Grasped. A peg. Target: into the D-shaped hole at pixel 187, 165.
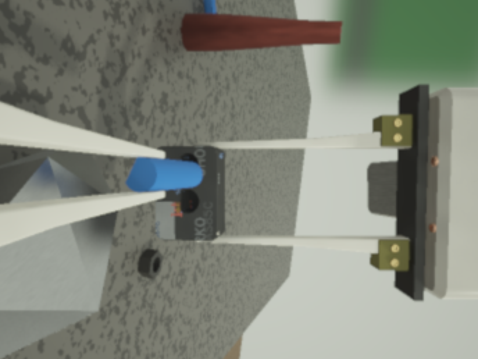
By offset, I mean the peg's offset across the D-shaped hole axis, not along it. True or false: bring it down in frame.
False

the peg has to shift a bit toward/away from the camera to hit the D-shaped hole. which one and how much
away, 9.0 mm

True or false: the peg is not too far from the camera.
True

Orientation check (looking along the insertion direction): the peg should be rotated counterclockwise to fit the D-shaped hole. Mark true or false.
True
